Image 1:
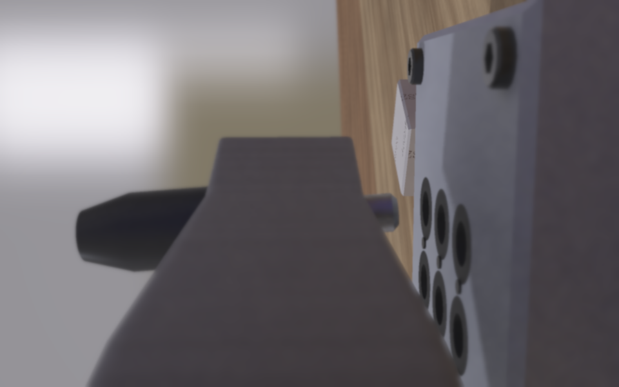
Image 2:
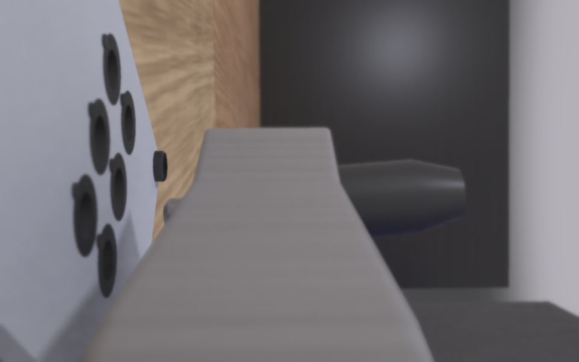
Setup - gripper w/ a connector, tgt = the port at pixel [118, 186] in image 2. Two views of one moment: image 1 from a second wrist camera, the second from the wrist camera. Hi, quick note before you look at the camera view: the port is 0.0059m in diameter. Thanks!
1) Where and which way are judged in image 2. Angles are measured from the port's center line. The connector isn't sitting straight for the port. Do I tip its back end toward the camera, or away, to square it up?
Away

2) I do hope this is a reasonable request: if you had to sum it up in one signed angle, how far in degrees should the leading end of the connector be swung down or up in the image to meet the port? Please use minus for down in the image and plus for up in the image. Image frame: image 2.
+4.0°

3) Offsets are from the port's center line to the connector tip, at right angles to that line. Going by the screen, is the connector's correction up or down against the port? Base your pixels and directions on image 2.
The correction is up on the screen.

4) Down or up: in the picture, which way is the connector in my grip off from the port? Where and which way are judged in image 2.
down

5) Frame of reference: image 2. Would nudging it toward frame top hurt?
No
